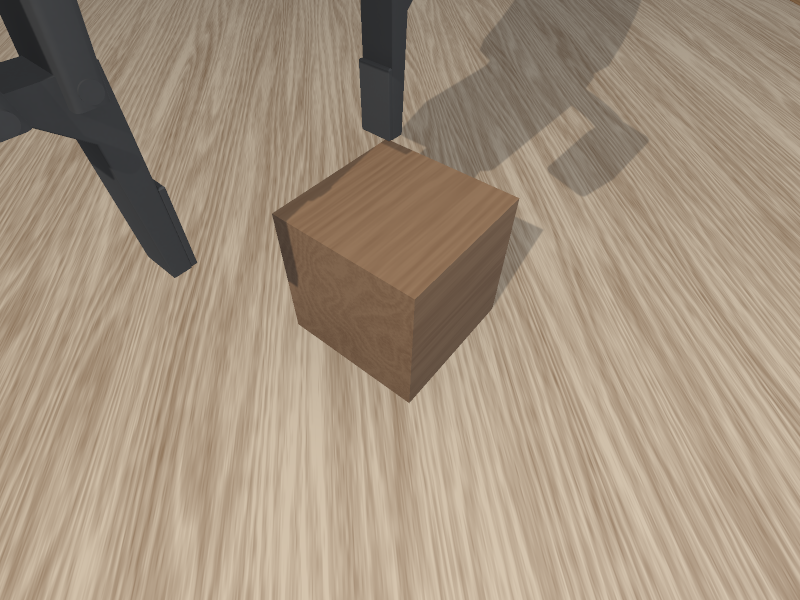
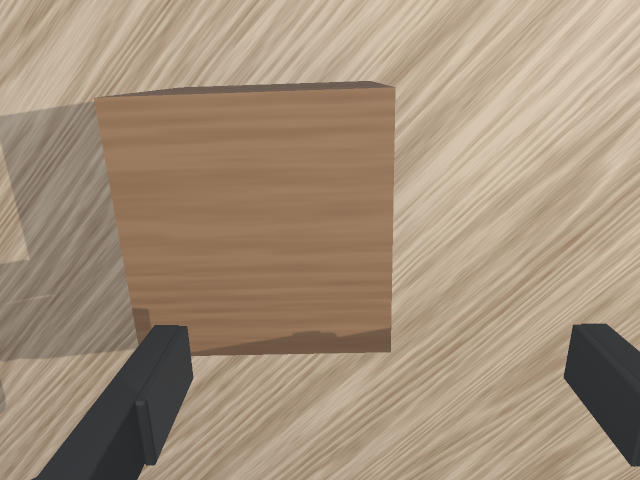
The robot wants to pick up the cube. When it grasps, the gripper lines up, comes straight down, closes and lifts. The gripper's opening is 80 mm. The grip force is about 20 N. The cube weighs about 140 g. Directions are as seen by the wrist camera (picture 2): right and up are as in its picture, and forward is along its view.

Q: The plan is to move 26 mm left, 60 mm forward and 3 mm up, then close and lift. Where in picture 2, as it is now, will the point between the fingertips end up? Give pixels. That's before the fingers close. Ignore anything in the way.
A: [279, 302]

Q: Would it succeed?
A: No.

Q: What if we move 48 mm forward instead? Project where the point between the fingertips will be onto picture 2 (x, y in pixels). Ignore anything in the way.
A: [359, 316]

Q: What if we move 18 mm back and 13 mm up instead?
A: [389, 300]

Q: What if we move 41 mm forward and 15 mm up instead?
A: [361, 268]

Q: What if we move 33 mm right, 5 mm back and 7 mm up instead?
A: [543, 321]
